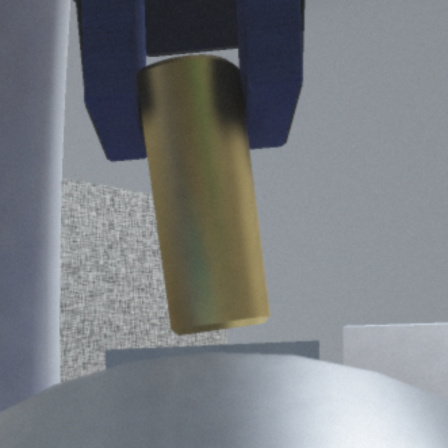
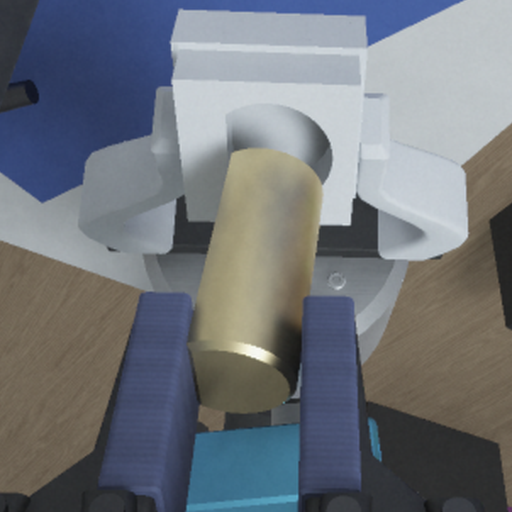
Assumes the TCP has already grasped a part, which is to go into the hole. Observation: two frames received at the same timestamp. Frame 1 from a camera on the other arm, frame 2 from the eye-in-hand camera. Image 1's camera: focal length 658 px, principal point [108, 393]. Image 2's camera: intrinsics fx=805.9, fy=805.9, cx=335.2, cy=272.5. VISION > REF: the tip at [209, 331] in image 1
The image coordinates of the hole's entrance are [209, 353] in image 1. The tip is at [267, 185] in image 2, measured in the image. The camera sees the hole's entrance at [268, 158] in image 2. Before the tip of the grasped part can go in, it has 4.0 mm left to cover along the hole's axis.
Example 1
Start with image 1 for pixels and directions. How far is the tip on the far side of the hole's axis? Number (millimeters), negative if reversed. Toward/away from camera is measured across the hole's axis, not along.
-4.0
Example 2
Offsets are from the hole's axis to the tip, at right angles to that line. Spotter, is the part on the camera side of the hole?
Yes
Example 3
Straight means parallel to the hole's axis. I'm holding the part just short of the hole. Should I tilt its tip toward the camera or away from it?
Toward the camera.
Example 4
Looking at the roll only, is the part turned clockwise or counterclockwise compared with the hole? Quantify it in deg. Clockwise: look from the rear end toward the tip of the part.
0.0 degrees
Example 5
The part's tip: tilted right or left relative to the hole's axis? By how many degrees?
5.6 degrees right
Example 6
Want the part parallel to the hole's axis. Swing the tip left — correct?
Yes
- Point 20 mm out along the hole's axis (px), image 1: [206, 251]
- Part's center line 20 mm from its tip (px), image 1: [194, 224]
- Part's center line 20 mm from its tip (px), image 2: [252, 262]
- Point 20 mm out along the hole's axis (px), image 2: [263, 224]
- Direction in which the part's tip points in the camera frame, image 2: [0.09, -0.79, 0.61]
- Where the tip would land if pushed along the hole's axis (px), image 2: [268, 173]
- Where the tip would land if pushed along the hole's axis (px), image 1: [209, 352]
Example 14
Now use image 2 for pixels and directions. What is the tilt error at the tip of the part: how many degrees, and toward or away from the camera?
7.2° toward the camera
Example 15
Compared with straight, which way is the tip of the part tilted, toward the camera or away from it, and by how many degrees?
Toward the camera, 7.2°
